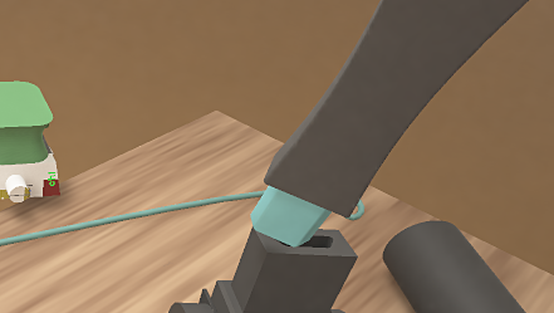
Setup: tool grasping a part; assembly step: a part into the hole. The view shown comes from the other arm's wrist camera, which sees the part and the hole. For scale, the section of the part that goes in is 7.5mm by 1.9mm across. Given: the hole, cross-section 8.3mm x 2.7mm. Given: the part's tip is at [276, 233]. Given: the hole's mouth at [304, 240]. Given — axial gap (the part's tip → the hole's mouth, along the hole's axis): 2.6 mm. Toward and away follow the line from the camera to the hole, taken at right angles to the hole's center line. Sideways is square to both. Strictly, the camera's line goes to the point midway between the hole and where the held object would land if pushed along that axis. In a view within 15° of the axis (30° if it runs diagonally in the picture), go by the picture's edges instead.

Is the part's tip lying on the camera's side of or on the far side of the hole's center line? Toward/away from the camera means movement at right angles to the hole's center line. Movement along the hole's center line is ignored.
camera's side
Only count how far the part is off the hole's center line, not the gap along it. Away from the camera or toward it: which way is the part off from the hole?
toward
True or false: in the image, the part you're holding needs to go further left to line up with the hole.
False
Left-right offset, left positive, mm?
3 mm
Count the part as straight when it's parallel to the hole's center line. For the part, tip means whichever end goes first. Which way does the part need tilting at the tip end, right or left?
Right
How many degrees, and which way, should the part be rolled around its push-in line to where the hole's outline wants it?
28.1° counterclockwise.
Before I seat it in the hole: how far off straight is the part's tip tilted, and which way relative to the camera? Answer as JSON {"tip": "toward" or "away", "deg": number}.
{"tip": "away", "deg": 17.4}
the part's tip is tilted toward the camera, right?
no
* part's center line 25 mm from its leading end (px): [397, 65]
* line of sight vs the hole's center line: 60.4°
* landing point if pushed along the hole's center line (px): [269, 250]
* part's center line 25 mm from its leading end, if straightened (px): [363, 18]
